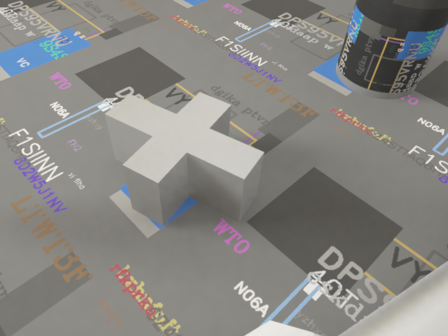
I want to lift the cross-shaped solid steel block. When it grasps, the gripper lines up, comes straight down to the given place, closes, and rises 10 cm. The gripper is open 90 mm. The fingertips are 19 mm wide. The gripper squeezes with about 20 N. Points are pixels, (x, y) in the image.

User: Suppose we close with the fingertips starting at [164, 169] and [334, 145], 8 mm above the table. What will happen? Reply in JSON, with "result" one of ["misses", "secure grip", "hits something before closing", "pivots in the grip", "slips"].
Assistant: {"result": "hits something before closing"}
